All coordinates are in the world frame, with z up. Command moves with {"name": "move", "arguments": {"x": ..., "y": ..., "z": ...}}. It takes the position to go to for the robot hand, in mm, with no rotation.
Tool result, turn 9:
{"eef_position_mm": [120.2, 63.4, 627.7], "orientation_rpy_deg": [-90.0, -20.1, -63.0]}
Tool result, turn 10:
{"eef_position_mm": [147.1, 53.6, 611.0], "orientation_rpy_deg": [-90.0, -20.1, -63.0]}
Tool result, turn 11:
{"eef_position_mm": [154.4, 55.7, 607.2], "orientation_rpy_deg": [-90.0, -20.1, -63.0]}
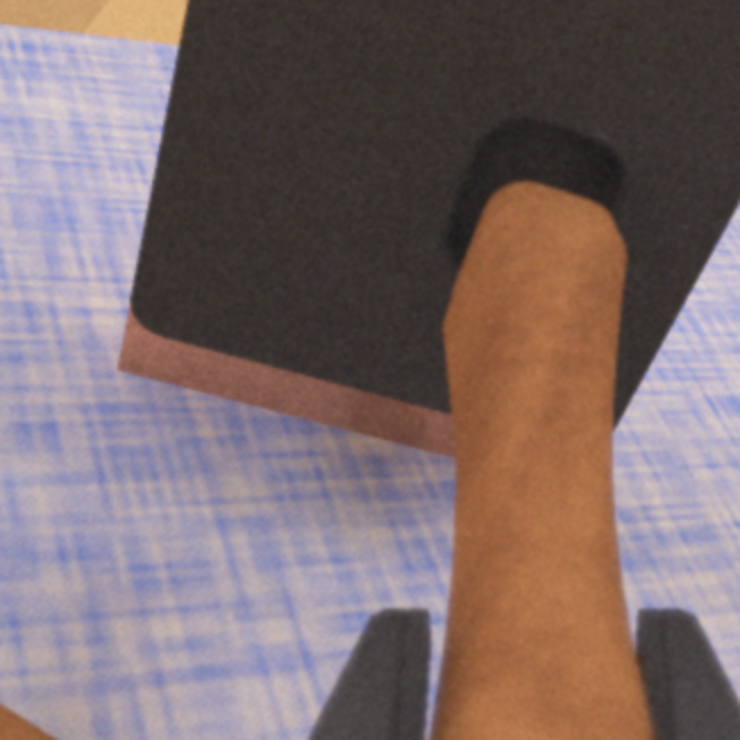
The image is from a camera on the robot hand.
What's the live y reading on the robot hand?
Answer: 55.7

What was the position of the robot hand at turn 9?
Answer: [120.2, 63.4, 627.7]

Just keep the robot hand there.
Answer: {"name": "move", "arguments": {"x": 154.4, "y": 55.7, "z": 607.2}}
